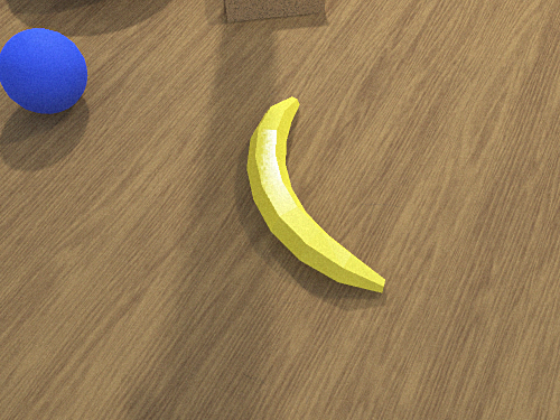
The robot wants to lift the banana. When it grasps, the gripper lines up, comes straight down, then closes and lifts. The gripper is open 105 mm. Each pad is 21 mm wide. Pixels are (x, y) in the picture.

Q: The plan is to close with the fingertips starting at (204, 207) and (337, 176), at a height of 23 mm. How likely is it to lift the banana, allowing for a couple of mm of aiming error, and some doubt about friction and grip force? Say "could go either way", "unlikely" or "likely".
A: could go either way
